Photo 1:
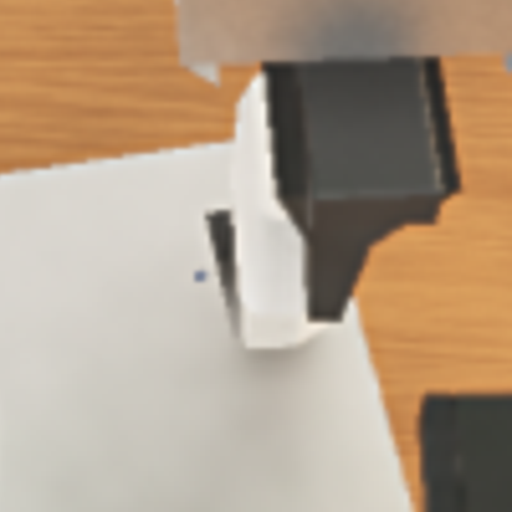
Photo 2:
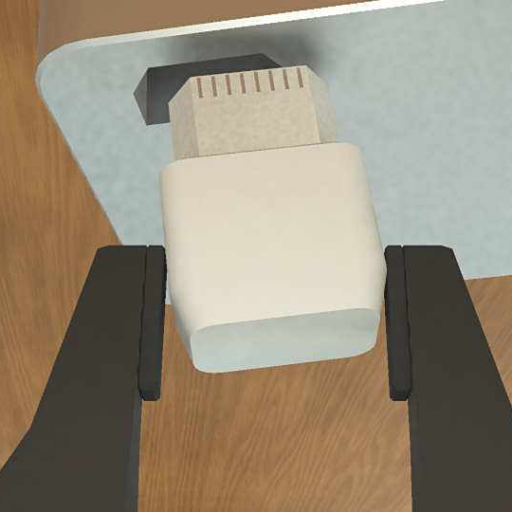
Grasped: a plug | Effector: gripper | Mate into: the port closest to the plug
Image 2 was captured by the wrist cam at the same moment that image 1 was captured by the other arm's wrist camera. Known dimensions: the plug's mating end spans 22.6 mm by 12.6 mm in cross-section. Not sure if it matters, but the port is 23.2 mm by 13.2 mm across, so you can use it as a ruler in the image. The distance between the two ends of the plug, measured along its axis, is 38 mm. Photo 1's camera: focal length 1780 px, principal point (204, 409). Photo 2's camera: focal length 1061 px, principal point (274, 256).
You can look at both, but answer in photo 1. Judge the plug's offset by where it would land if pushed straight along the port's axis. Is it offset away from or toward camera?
Toward
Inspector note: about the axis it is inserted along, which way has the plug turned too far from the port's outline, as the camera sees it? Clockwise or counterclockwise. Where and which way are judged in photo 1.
clockwise
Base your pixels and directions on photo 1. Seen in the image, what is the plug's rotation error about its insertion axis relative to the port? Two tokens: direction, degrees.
clockwise 8
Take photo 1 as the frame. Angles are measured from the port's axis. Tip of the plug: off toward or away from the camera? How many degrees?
Away, 4°
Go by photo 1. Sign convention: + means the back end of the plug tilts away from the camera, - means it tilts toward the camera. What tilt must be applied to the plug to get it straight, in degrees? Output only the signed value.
+4
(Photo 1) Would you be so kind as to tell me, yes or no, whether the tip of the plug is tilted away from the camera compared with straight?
Yes
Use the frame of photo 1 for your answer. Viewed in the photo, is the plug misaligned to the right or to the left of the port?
Right
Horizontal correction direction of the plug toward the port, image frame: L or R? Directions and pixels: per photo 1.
L
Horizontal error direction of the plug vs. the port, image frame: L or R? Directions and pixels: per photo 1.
R
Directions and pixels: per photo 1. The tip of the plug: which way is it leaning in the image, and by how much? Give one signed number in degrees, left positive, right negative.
2°
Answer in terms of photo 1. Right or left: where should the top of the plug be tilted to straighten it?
left
